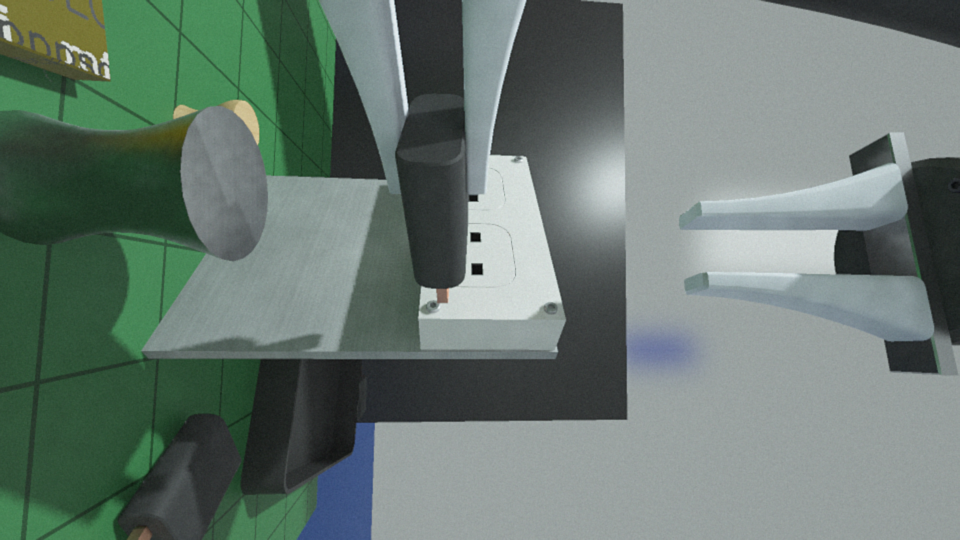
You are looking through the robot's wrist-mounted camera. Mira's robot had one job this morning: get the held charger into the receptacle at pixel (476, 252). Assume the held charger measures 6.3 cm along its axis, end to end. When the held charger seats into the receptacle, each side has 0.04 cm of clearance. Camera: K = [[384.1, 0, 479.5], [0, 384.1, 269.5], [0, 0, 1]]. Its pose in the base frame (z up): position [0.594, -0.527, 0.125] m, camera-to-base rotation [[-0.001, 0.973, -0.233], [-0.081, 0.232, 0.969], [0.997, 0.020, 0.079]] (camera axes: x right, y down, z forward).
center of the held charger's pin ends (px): (445, 276)
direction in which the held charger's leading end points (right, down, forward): [-0.02, 0.69, 0.72]
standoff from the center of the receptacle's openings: 11.9 mm
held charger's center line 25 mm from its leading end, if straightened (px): (446, 227)
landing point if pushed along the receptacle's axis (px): (445, 296)
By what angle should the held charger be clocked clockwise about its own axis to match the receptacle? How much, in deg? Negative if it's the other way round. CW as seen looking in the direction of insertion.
-3
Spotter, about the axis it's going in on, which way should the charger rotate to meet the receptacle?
Counterclockwise
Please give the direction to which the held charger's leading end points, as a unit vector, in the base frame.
[0.50, 0.86, 0.05]
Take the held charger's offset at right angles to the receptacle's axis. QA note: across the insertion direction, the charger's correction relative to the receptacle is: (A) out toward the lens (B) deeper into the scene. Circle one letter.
B
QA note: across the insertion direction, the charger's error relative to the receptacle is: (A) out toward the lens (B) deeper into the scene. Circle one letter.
A
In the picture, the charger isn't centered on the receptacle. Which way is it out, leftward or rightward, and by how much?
Leftward, 12.6 mm
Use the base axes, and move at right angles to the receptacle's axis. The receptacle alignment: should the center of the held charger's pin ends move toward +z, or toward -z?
+z
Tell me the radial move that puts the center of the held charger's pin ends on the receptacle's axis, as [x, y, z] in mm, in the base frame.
[-23.2, 14.0, 13.9]
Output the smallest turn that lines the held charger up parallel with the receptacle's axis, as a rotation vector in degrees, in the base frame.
[-3, 2, -1]
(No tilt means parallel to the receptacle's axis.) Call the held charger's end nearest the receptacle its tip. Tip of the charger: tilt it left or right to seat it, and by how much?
Left by 3°
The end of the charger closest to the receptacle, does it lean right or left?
It leans right.
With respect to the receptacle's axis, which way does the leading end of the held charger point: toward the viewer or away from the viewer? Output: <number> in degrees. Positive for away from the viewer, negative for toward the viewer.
1
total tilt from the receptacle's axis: 3 degrees
